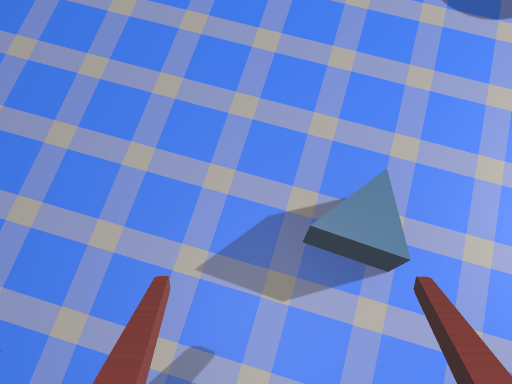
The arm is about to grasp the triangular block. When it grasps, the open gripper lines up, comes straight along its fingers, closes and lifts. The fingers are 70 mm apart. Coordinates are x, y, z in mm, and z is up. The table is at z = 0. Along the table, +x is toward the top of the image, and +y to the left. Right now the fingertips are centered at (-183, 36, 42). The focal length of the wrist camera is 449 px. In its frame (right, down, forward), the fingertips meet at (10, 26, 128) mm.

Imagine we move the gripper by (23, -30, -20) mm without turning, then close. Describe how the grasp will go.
It's held firmly, and lifts cleanly.

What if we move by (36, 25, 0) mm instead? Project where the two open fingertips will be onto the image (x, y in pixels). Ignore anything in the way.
(95, 164) and (320, 164)

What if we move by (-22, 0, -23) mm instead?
(177, 359) and (396, 360)
